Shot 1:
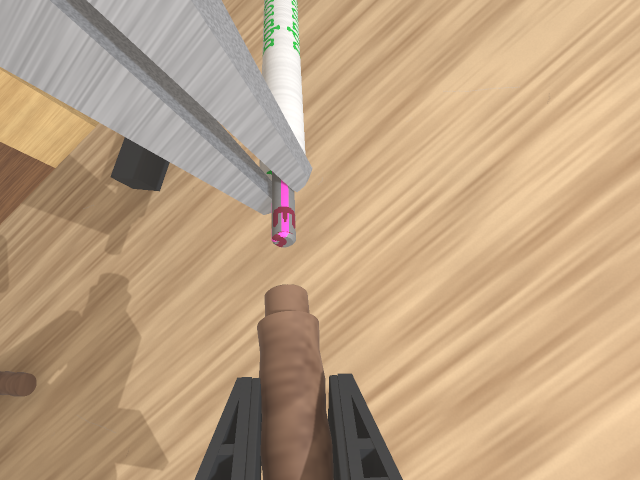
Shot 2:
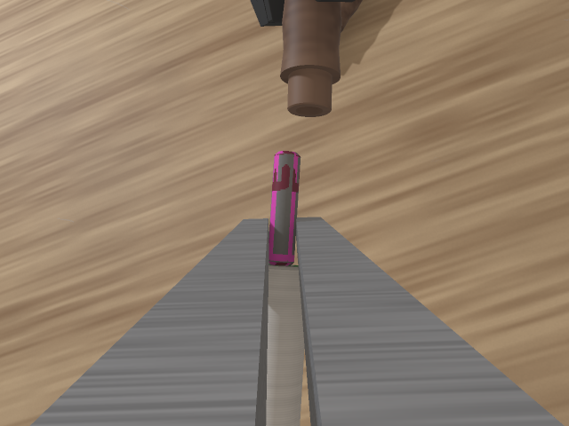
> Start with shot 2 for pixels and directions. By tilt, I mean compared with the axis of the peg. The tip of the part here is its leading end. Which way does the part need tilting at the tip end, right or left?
Left

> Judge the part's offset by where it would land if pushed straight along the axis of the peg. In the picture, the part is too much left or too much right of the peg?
Too much right

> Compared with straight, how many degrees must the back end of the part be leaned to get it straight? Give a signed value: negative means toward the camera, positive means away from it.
-2°

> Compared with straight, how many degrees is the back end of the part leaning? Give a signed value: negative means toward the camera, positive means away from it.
+2°

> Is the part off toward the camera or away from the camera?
away from the camera

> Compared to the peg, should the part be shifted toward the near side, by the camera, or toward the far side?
Toward the near side, 4.8 mm.
